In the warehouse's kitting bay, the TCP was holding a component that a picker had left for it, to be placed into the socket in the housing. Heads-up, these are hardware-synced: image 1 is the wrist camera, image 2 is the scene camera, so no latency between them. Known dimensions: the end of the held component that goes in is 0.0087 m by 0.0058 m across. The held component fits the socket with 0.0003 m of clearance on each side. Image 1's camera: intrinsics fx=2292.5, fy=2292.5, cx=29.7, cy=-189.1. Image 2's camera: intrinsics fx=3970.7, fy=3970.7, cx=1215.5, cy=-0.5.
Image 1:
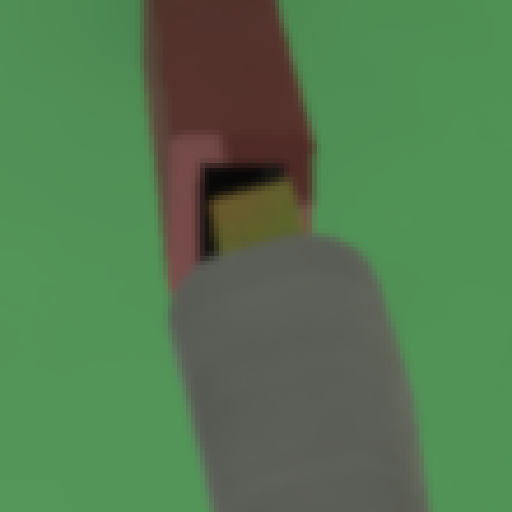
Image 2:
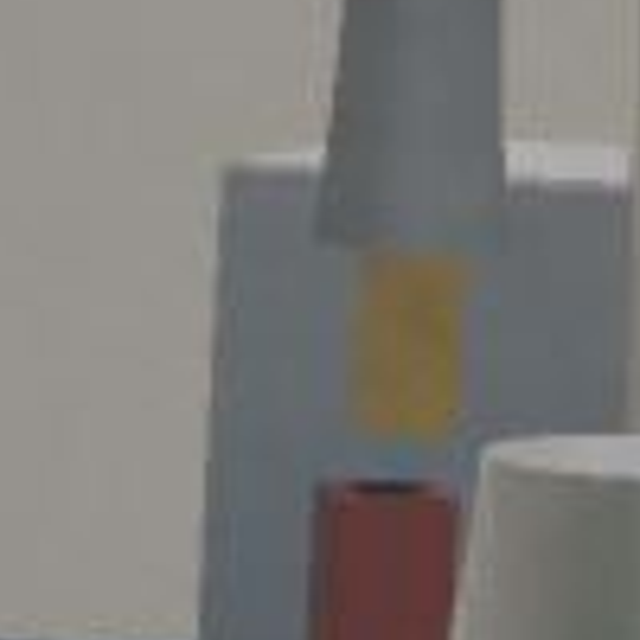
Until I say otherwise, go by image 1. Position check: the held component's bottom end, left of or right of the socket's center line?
right
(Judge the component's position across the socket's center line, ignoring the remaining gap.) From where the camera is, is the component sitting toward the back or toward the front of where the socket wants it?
front
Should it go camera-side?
No.
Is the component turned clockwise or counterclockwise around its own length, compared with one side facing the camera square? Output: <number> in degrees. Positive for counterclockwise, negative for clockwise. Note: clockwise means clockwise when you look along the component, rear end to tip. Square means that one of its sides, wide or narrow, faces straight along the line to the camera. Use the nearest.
5.8
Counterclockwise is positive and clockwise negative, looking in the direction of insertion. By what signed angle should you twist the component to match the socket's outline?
-17.7°
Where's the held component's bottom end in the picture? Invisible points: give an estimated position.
x=266, y=239
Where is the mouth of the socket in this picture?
x=240, y=217
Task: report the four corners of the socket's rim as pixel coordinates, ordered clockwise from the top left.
x=199, y=161, x=285, y=161, x=281, y=272, x=196, y=272
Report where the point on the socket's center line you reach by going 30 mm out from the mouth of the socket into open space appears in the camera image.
x=283, y=450
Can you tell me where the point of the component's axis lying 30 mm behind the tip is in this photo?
x=316, y=487
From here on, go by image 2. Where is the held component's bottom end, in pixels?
x=400, y=426
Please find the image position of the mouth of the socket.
x=385, y=489
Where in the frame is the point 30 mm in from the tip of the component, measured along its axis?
x=417, y=101
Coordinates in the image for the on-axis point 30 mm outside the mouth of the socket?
x=402, y=162
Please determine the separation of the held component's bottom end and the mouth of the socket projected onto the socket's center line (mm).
5.6 mm
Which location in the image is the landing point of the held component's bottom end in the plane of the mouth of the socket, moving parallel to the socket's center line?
x=397, y=487
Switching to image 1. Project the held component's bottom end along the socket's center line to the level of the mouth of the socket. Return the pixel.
x=259, y=202
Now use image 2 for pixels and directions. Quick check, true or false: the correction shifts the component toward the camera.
True
